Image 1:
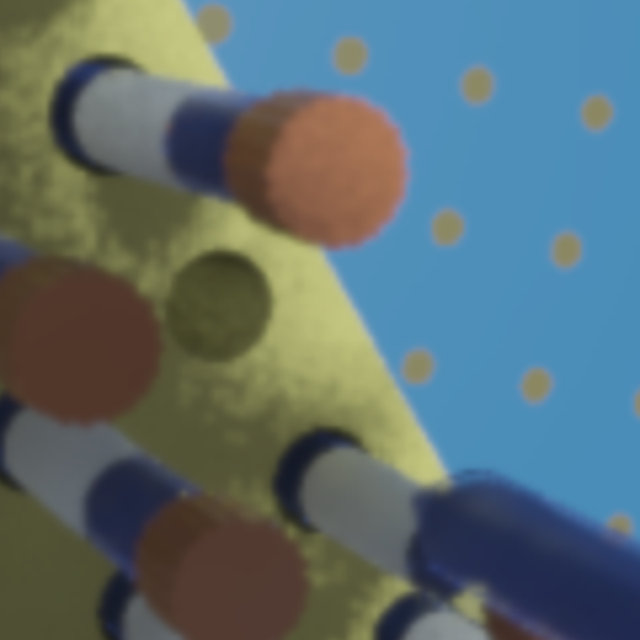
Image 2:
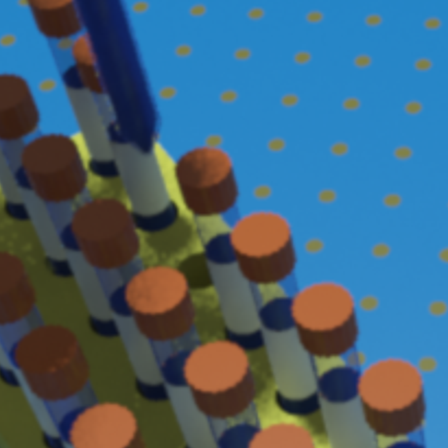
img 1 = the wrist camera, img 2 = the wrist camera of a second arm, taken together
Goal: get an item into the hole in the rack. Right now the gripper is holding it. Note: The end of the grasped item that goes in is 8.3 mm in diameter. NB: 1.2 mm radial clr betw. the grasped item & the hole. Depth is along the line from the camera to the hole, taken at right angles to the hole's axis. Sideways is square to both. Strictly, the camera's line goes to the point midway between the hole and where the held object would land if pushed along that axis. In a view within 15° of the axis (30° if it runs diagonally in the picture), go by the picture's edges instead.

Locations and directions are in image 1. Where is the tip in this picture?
[423, 499]
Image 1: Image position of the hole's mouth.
[220, 306]
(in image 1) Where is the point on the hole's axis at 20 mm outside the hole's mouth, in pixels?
[309, 345]
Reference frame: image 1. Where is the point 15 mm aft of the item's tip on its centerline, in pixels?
[525, 554]
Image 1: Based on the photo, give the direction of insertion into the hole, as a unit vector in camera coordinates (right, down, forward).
[-0.43, -0.23, 0.87]
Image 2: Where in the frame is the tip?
[148, 152]
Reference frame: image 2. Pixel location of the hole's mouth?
[200, 270]
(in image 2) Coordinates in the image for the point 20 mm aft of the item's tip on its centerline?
[122, 72]
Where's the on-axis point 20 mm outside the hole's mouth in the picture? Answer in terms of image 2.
[180, 206]
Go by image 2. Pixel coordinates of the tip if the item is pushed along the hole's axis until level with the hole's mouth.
[194, 297]
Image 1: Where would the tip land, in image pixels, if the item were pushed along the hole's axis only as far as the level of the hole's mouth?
[210, 384]
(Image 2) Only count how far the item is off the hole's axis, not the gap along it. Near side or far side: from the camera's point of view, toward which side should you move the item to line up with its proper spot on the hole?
Far side
